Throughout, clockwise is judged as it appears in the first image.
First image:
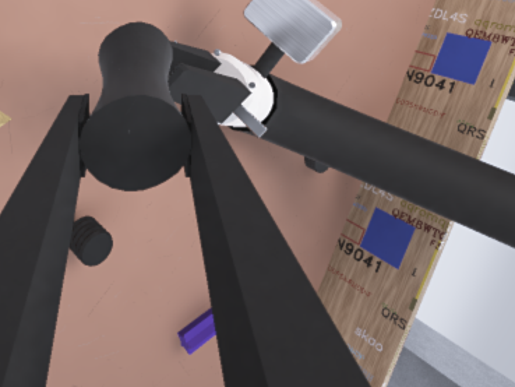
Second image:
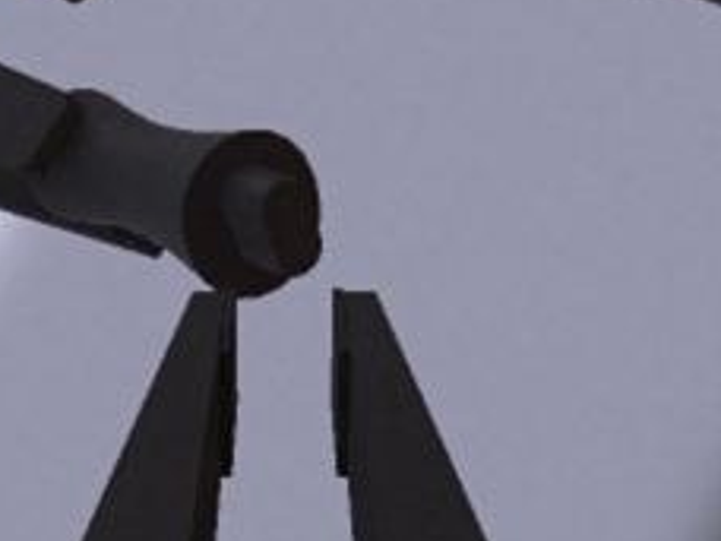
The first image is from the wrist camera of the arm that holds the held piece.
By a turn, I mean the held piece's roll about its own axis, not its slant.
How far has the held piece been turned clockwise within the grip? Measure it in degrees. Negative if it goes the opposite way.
-30
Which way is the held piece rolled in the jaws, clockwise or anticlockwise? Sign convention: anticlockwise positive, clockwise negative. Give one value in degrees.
30
